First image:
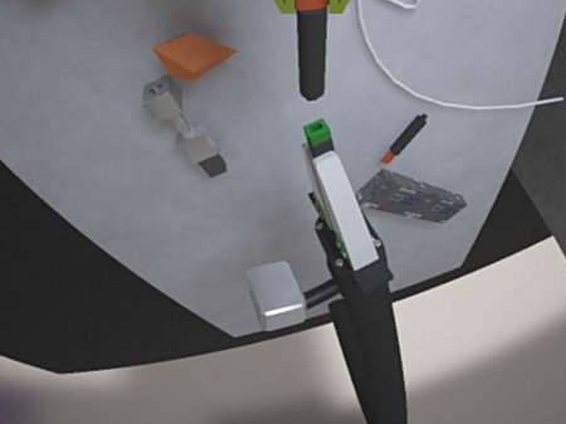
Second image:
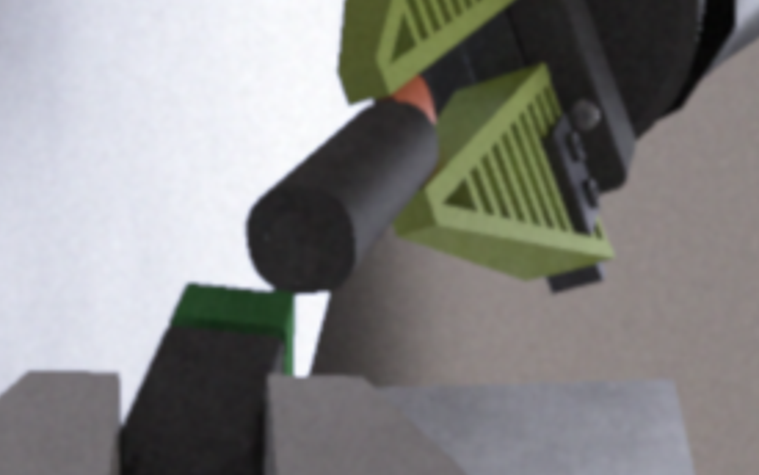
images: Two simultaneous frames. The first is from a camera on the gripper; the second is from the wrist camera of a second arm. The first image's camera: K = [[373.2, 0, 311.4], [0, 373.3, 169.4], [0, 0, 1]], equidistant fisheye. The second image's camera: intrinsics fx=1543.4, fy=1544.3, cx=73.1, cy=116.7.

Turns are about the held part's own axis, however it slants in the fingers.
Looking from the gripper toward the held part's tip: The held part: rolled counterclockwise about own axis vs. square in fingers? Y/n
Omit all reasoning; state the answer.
Yes
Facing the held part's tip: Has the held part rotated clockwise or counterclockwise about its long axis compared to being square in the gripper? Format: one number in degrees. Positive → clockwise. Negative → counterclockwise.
+14
